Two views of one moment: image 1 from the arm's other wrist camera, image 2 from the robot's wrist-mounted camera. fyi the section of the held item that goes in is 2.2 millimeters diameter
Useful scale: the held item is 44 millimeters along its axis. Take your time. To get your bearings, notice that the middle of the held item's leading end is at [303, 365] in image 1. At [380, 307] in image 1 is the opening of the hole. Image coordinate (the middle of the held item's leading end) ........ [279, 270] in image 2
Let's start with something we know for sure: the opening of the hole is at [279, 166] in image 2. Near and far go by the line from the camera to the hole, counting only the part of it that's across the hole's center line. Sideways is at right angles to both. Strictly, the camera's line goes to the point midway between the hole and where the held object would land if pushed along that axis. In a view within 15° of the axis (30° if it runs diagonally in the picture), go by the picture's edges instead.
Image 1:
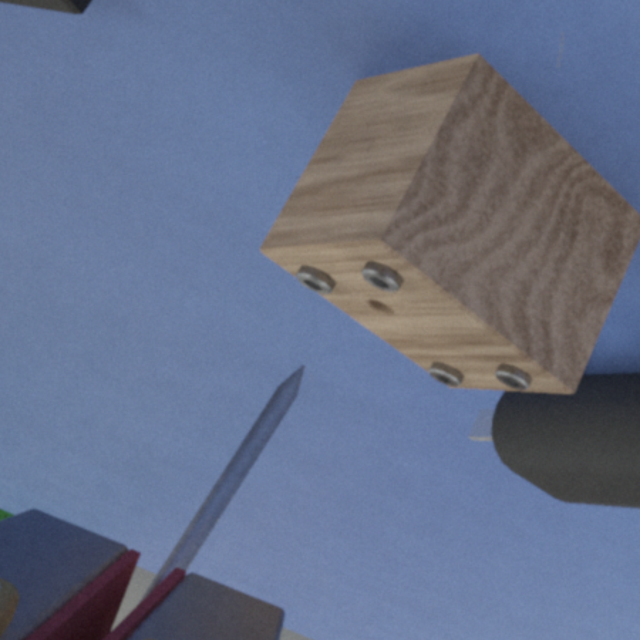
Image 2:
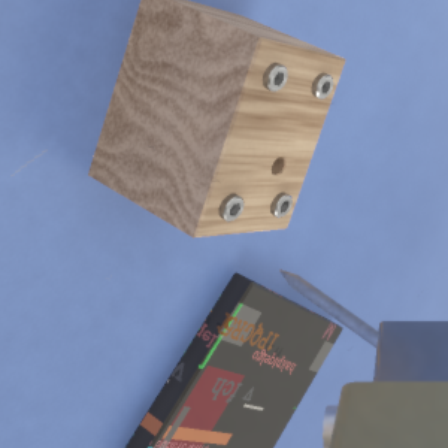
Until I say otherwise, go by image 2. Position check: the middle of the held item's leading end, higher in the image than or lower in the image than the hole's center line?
Lower
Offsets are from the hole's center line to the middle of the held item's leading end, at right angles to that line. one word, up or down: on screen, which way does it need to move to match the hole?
up
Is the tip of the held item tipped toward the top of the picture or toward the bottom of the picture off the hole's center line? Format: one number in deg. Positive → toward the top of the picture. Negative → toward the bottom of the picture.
+5
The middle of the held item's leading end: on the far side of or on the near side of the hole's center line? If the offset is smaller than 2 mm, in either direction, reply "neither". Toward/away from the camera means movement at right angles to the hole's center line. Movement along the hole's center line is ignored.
Near side
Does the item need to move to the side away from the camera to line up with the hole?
Yes
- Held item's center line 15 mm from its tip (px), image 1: [224, 490]
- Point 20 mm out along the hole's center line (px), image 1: [304, 455]
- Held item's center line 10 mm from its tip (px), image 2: [327, 304]
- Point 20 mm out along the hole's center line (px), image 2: [369, 212]
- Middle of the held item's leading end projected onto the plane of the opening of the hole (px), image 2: [213, 231]
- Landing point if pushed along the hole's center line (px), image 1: [365, 249]
